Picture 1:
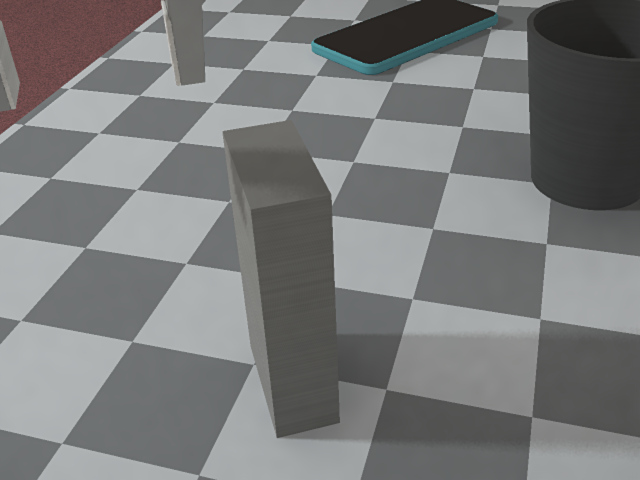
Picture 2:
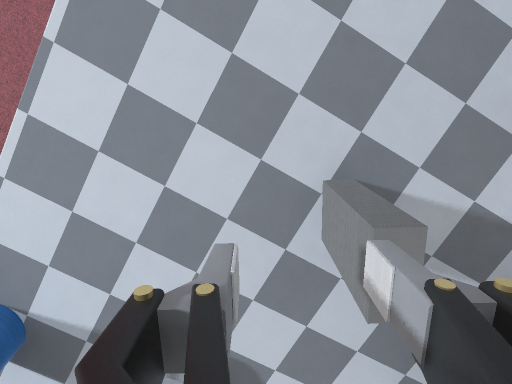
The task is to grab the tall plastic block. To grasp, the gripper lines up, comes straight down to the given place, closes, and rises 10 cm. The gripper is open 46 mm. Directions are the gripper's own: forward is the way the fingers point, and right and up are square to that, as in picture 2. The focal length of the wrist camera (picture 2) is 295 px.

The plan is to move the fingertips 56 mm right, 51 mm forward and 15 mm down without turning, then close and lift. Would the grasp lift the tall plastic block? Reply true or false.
true
